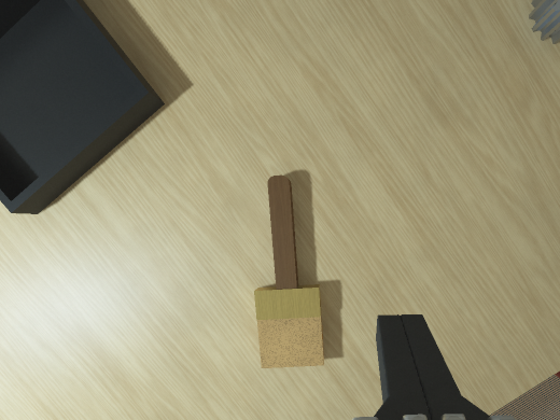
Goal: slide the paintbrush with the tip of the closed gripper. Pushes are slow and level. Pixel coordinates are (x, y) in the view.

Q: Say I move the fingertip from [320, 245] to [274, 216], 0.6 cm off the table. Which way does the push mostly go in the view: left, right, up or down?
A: left

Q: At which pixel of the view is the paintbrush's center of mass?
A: [288, 294]

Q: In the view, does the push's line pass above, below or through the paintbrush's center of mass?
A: Above it

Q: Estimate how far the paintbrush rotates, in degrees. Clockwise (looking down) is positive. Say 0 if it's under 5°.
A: -16
